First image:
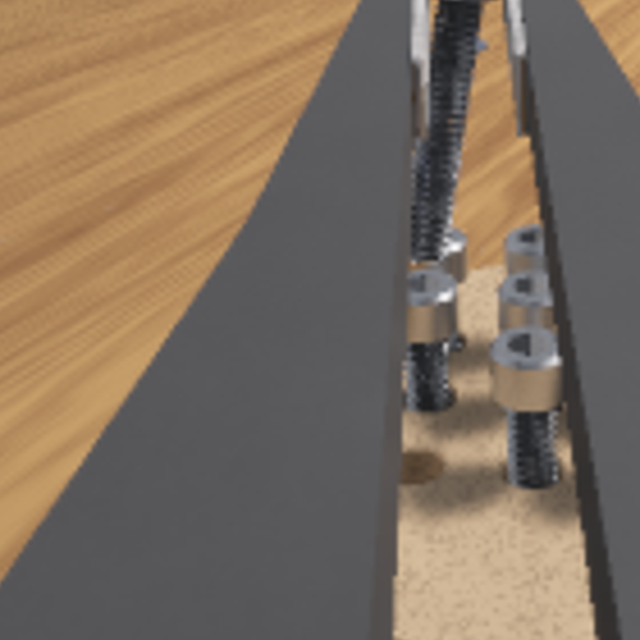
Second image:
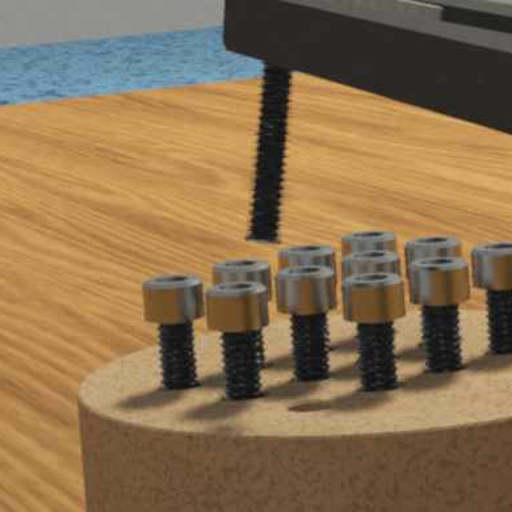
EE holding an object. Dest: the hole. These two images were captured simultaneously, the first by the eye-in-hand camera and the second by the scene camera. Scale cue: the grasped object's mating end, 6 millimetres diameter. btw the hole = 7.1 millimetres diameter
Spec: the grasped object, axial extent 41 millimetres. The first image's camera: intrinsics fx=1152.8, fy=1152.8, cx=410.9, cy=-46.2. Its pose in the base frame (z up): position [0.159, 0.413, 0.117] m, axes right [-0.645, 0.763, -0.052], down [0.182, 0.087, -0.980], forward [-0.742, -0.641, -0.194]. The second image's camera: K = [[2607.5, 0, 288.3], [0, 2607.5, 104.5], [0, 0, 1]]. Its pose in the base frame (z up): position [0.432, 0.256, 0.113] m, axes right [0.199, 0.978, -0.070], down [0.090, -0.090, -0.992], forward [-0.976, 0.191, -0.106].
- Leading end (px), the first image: (423, 254)
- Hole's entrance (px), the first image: (414, 464)
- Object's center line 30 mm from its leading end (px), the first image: (456, 29)
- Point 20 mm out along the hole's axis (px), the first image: (405, 314)
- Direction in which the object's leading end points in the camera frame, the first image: [-0.13, 0.96, 0.25]
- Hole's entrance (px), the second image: (310, 405)
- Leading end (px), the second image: (263, 242)
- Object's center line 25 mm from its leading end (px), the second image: (277, 73)
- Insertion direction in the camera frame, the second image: [0.07, 0.99, 0.11]
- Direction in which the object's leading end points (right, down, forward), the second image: [-0.09, 1.00, 0.00]
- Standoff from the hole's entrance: 23 mm
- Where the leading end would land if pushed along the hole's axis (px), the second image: (274, 397)
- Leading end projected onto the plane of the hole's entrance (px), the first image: (432, 421)
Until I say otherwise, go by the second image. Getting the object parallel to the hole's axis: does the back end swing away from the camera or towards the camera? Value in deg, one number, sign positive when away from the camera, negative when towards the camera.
-6
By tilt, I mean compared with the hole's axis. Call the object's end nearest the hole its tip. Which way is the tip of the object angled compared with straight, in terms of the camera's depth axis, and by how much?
Toward the camera, 6°
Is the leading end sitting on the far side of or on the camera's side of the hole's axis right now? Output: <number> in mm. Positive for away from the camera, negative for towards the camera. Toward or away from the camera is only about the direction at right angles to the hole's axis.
7
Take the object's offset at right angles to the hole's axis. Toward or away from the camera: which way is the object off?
Away from the camera
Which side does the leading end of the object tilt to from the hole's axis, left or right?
Left
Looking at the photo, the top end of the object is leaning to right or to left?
right
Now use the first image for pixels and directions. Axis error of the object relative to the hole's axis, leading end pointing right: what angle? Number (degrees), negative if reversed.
-10
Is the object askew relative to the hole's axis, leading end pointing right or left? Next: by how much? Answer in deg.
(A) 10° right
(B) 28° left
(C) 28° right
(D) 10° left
D
